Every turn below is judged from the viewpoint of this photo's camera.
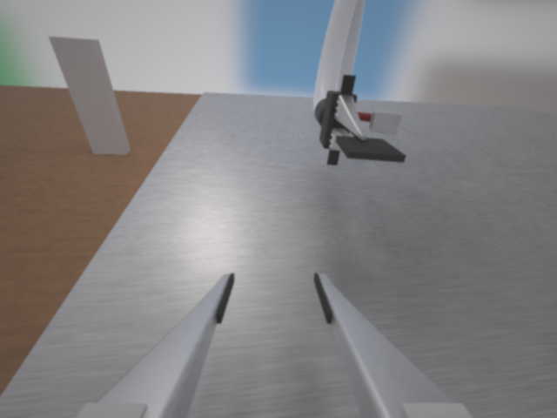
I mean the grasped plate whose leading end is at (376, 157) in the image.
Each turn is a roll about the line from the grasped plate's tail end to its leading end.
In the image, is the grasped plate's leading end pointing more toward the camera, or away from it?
toward
